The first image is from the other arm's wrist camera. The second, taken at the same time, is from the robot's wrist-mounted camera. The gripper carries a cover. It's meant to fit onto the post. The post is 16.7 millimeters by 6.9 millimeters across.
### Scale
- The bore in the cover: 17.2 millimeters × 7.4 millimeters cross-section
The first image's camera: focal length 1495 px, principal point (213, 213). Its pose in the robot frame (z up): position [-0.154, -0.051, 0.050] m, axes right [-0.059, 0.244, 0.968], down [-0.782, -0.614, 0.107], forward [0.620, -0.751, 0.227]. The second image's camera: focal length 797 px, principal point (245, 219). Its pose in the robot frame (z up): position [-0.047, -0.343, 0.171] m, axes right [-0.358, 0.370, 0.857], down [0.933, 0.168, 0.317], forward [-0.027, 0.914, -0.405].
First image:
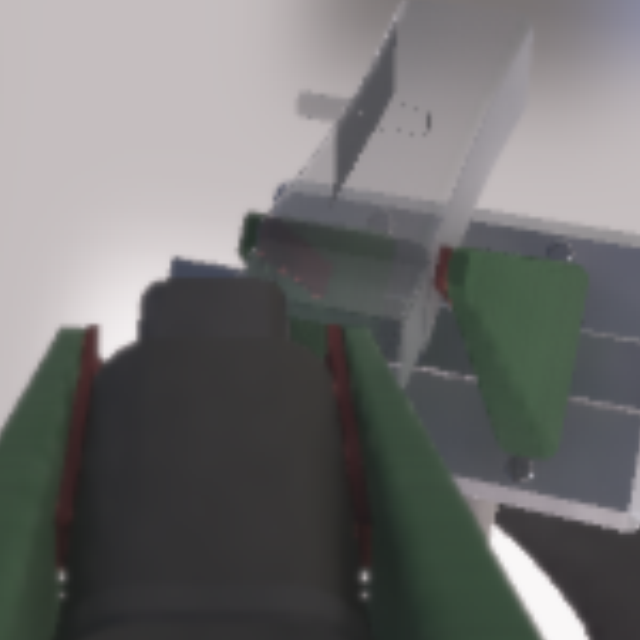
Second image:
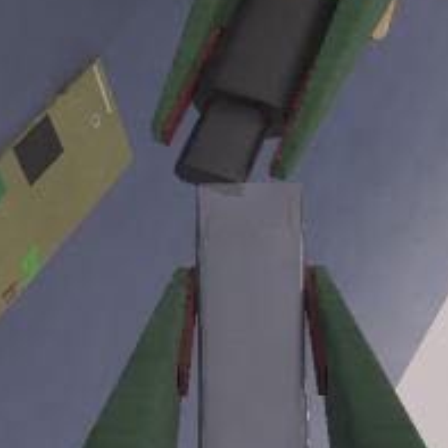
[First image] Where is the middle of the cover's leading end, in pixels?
(312, 346)
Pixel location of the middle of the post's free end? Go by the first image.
(213, 306)
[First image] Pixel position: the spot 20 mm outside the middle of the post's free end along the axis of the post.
(213, 233)
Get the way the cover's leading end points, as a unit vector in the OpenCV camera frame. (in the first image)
[-0.35, 0.49, -0.80]
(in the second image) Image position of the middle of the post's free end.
(207, 180)
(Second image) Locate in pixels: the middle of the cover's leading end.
(249, 194)
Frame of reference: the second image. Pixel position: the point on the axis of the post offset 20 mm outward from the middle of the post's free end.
(173, 254)
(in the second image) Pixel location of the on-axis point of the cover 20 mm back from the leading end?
(250, 285)
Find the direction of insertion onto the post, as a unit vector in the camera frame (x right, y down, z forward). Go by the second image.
[0.34, -0.80, 0.50]
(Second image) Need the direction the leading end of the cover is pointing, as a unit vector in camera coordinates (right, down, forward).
[-0.01, -0.92, 0.40]
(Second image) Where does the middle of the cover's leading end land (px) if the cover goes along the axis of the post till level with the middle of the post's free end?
(258, 174)
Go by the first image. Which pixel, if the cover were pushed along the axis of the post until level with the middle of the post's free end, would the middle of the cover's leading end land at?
(315, 369)
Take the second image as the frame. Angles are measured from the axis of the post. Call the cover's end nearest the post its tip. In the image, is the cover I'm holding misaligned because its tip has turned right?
No
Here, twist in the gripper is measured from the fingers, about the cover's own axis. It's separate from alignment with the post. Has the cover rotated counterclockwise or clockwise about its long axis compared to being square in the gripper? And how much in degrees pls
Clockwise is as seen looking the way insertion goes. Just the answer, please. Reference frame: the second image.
0 degrees
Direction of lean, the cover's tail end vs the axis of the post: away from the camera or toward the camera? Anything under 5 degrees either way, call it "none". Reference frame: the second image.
none
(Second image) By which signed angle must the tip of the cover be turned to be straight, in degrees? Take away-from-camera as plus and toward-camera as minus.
+3°
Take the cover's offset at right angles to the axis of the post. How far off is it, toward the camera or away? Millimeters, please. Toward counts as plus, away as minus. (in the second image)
+10.7 mm
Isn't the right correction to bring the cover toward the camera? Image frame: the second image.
No
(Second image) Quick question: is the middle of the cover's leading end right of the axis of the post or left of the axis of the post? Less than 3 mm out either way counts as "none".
right
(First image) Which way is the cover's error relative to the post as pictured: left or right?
Right
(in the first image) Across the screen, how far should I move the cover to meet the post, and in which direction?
11.1 mm to the left
